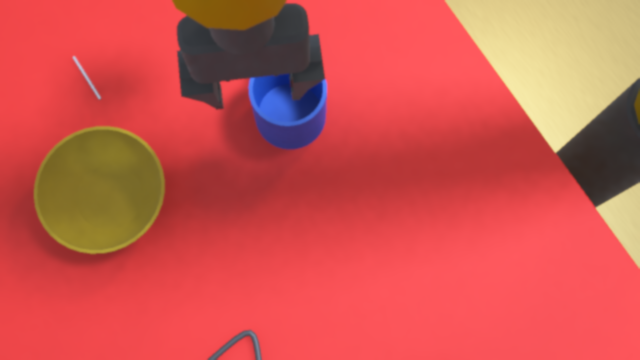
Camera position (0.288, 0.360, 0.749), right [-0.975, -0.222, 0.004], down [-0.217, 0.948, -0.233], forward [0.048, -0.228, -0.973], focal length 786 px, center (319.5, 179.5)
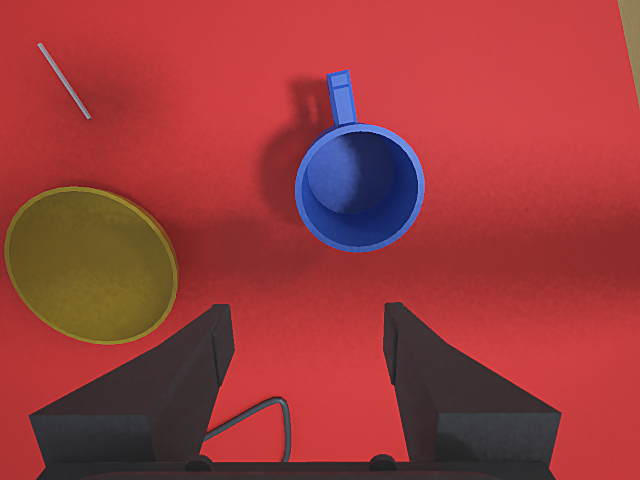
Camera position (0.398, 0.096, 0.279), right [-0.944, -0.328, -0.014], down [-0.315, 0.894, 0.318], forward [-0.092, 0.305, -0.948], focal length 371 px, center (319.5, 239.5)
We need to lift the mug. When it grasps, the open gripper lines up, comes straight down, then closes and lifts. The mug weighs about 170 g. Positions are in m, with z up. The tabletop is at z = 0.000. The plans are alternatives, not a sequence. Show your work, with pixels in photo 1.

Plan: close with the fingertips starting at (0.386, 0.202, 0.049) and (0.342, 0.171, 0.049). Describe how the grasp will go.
Open fingertips: (250, 170) and (304, 149)
Their height above the table: 0.049 m
Way in: clear.
Between the pads: nothing. They close 0.008 m to the side of it.
Answer: The fingers miss it, and close on air.

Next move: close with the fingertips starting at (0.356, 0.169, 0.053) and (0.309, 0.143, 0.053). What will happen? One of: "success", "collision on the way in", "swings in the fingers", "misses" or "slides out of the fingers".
Open fingertips: (290, 142) and (346, 126)
Their height above the table: 0.053 m
Way in: a finger hits the mug at (286, 125).
Answer: collision on the way in

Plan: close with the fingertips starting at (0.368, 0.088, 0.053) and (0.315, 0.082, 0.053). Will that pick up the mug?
Open fingertips: (297, 59) and (354, 66)
Their height above the table: 0.053 m
Way in: a finger hits the mug at (295, 56).
Answer: No
